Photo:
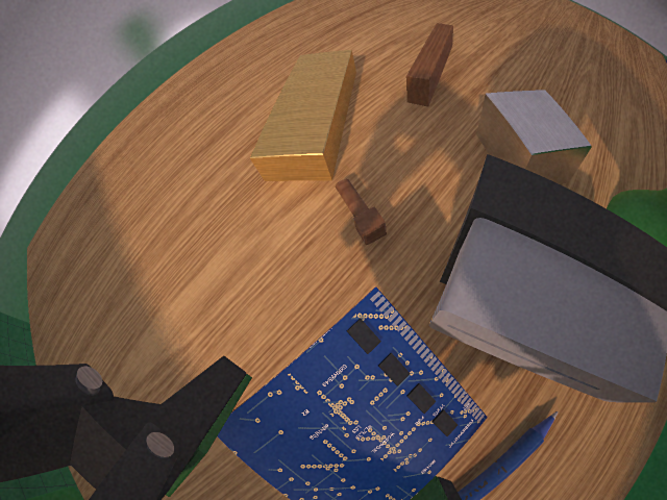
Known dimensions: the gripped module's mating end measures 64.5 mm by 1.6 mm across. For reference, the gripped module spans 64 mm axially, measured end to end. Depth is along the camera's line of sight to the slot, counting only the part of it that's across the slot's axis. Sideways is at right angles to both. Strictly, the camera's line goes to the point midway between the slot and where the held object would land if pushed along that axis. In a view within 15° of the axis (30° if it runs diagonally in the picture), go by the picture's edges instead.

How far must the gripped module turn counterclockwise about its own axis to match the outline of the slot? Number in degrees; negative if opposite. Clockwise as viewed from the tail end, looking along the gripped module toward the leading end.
+25
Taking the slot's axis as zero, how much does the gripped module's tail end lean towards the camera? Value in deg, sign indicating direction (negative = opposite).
+14
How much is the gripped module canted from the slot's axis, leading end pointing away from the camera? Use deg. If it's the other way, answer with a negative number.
+14
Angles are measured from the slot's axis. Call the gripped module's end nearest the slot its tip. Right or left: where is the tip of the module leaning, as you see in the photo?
right
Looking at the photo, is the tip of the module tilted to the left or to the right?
To the right.
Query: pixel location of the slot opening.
x=532, y=361
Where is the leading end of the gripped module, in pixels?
x=439, y=361
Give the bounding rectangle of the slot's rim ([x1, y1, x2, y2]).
[447, 324, 601, 389]
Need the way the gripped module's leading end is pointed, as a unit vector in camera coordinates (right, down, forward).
[0.73, -0.62, 0.29]
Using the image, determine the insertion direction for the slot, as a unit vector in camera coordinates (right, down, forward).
[0.48, -0.83, 0.27]
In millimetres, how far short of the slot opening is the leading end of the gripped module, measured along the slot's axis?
12 mm
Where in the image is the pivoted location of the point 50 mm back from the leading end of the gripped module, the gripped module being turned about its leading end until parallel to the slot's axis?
x=363, y=490
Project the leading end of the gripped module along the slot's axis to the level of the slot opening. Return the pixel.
x=454, y=328
